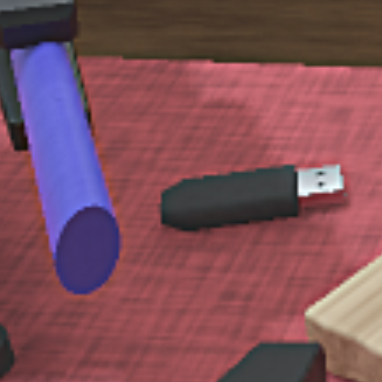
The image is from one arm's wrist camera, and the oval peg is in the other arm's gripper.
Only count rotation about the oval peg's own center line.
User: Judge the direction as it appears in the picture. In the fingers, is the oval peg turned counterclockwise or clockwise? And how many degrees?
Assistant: clockwise, 17°
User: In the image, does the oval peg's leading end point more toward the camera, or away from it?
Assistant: toward
